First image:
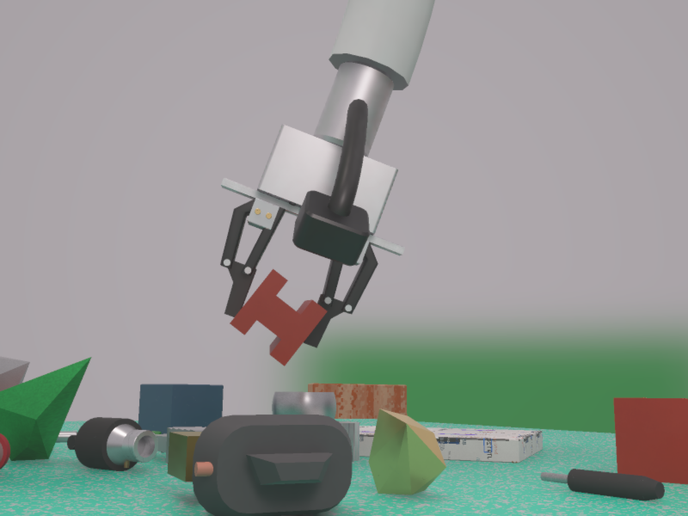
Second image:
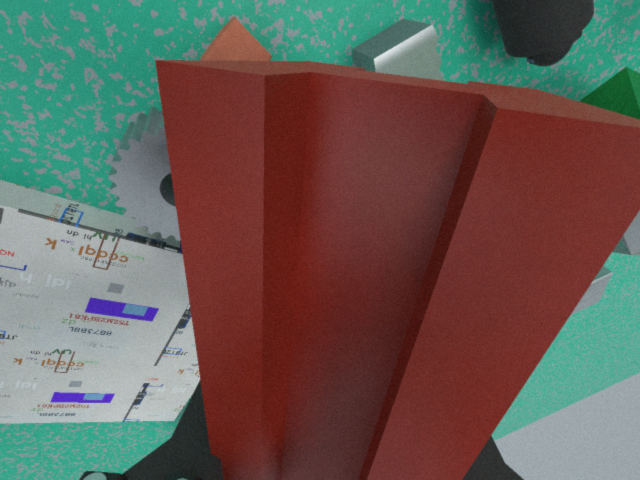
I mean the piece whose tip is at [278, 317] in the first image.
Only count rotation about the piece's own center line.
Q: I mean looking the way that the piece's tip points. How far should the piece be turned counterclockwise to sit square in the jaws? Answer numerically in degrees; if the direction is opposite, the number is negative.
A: -18

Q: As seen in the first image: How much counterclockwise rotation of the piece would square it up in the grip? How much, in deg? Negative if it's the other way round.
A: 18

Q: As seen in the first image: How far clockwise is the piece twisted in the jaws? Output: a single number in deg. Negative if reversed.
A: 18

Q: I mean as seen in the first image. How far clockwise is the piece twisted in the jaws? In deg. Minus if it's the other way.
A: 18
